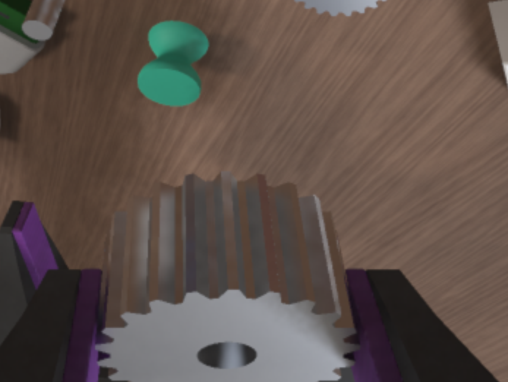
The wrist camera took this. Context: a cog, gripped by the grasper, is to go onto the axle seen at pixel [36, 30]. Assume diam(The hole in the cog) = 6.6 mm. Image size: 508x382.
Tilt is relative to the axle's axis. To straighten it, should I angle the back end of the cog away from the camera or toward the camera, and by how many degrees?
Away from the camera, 9 degrees

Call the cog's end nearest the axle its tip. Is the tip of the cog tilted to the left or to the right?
The tip is tilted to the left.

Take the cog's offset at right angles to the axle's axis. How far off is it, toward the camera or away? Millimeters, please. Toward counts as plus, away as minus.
+8.9 mm

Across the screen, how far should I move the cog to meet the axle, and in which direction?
33.1 mm to the left
